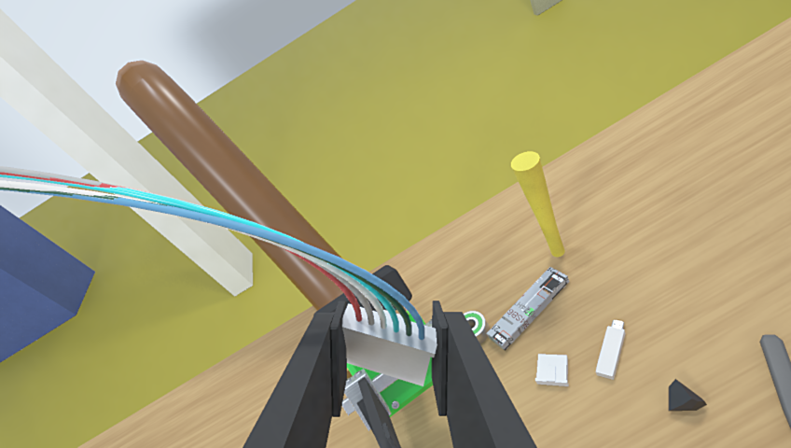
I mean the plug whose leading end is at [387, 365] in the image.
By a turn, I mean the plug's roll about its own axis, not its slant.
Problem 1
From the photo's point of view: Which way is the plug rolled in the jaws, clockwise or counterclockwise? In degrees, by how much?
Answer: clockwise, 17 deg
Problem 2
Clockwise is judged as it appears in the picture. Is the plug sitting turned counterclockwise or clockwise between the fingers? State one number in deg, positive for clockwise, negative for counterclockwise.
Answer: 17
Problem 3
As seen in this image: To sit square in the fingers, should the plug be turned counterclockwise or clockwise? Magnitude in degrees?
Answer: counterclockwise, 17 deg
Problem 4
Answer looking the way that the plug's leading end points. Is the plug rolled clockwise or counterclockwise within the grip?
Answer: clockwise
